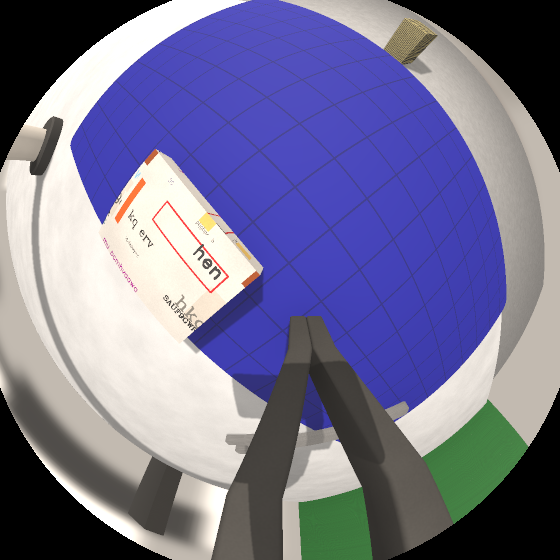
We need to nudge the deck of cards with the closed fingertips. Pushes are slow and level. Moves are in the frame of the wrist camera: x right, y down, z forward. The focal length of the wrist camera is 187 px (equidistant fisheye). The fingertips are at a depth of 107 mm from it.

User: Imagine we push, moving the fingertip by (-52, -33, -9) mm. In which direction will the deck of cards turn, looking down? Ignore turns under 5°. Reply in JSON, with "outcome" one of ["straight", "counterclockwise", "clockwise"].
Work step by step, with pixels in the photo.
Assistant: The push goes from (304, 330) to (211, 273).
In the photo, it goes mostly left.
The center of mass is at (166, 246).
The push's line passes through the center of mass.
Pushing left, through the center of mass, slides it with almost no turn.
Answer: {"outcome": "straight"}

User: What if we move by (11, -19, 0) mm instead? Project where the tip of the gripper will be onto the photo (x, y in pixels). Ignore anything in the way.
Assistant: (324, 297)

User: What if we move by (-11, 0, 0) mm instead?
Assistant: (286, 330)

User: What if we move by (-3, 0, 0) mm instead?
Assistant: (298, 330)

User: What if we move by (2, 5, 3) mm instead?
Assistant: (307, 336)
